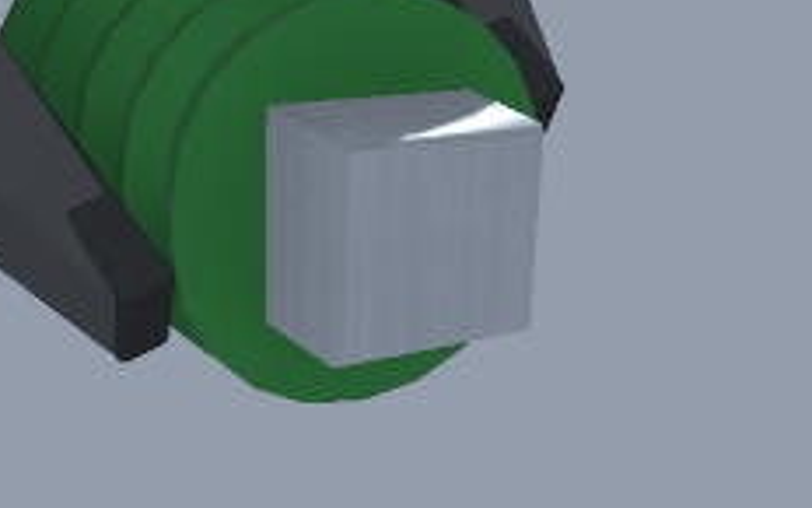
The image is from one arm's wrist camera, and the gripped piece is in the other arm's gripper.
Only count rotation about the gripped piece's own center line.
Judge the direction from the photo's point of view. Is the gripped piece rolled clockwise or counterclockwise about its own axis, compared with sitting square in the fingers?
Clockwise

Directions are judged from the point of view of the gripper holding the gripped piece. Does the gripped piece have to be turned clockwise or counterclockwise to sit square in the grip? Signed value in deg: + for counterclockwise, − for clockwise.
-19

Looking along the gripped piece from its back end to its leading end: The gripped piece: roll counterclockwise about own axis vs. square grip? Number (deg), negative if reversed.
19

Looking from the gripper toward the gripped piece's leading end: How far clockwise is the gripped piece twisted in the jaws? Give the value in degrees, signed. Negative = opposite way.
-19
